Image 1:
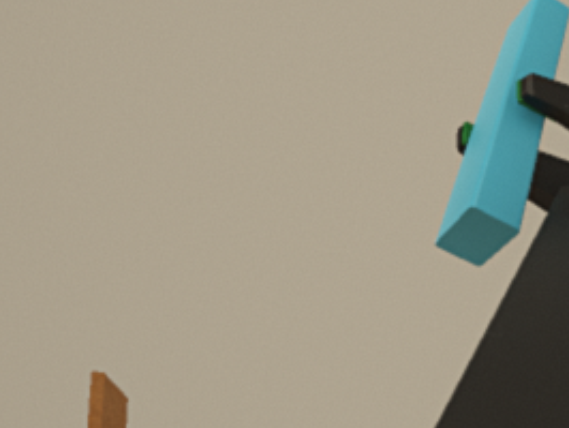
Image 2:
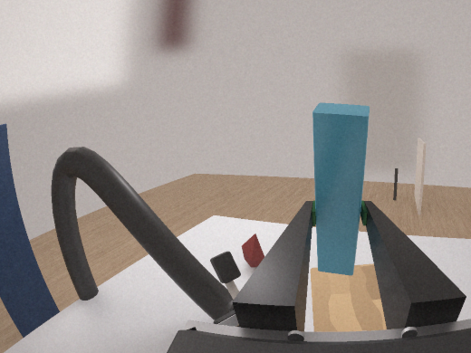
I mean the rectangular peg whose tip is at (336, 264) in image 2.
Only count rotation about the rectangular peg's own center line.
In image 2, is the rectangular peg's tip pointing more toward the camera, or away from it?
away
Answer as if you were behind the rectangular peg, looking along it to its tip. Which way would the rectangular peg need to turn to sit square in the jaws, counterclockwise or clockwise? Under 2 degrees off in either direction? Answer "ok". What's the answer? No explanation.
counterclockwise
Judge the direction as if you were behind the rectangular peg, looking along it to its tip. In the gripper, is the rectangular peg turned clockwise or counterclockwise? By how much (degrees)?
clockwise, 10.2 degrees
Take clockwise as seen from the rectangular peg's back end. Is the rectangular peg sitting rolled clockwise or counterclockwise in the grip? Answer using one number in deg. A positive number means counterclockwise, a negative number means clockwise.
-10.2
